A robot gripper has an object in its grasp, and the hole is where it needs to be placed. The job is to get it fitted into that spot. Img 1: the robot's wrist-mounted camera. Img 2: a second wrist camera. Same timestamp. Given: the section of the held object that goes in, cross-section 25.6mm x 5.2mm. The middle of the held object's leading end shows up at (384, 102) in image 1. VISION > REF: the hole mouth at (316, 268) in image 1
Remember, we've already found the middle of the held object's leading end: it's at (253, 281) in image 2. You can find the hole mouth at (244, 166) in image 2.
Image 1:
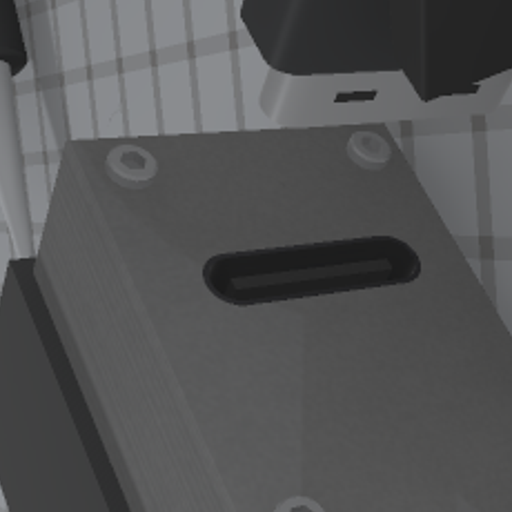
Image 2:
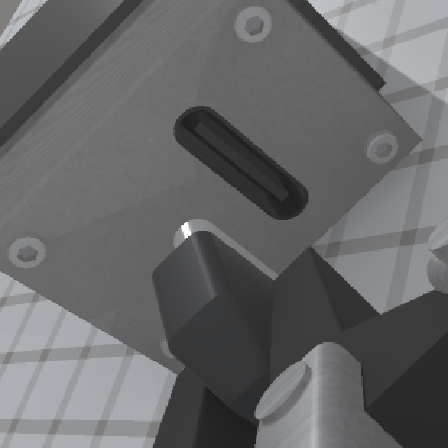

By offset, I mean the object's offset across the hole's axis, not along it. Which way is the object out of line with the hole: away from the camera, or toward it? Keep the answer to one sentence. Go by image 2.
It is out of line toward the camera.
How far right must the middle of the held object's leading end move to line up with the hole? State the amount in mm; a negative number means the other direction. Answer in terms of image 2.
+5.7
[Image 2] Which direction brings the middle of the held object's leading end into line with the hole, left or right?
right
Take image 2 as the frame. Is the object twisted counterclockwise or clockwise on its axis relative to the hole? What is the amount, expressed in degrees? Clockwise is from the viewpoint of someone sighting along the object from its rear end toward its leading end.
1 degree clockwise
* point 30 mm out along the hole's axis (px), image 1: (414, 69)
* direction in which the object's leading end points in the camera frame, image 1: [-0.36, 0.59, 0.72]
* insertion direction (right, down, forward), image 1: [-0.39, 0.60, 0.70]
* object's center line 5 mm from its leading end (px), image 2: (263, 305)
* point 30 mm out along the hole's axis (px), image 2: (305, 281)
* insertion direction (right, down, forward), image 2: [-0.31, -0.46, 0.83]
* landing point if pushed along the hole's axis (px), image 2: (202, 164)
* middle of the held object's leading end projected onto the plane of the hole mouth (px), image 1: (289, 301)
